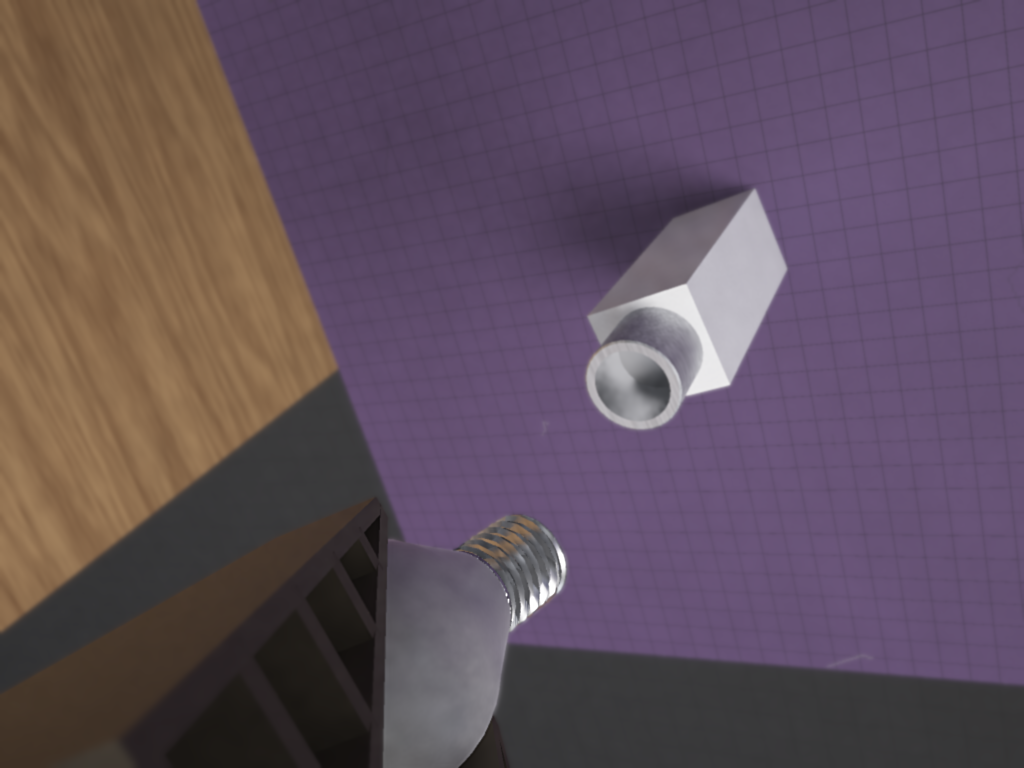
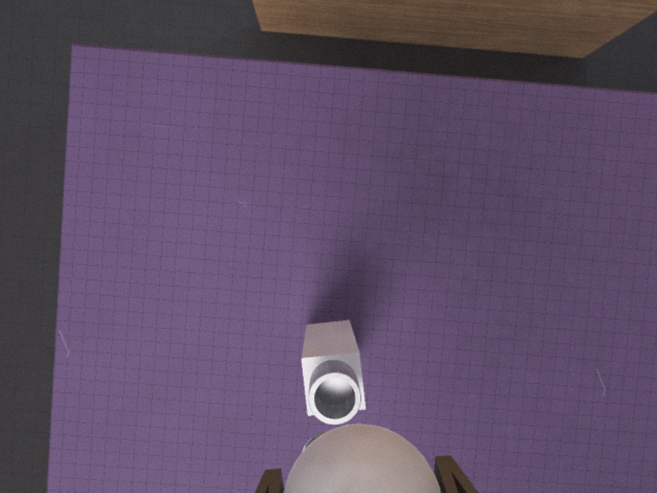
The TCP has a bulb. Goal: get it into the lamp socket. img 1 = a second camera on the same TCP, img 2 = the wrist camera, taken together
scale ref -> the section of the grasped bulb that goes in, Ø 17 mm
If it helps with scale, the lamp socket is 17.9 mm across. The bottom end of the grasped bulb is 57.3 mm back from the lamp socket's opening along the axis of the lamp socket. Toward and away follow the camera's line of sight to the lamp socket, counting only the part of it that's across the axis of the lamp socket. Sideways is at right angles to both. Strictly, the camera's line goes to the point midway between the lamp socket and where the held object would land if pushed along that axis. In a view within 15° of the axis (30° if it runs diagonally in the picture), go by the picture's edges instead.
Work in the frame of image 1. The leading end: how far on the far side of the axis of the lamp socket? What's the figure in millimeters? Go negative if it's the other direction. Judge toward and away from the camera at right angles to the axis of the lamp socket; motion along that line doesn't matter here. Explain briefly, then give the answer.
Image 1: leading end at (530, 555), lamp socket at (632, 386)
Image 2: leading end at (326, 458), lamp socket at (334, 398)
Let g be the gap along the axis, d the offset away from image 1's camera, and s the offset to the right in image 1
s ≈ 1.8 mm
In image 1 it looks 35.1 mm out along the axis: 0.55 g + 0.84 d - 0.01 s = 35.1
In image 2 it looks 17.3 mm out along the axis: 0.34 g - 0.74 d + 0.58 s = 17.3
Solving: g = 57.2 mm, d = 4.3 mm
So: +4.3
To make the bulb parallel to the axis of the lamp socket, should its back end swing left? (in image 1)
no
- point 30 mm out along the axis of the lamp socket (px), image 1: (585, 455)
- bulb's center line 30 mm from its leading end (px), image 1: (416, 637)
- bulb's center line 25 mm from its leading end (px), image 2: (347, 488)
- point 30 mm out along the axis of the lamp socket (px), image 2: (337, 427)
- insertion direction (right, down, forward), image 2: [-0.02, -0.04, 1.00]
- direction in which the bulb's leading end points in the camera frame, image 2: [-0.22, 0.12, 0.97]
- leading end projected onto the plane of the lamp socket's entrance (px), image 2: (324, 394)
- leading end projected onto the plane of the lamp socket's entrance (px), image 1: (630, 404)
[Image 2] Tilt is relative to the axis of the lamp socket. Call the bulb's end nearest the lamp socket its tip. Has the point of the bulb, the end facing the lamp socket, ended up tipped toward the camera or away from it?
Away from it
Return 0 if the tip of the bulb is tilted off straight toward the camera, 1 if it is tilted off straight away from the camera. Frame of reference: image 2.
1
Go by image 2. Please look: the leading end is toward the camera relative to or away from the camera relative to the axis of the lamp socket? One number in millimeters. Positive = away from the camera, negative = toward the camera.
-2.1
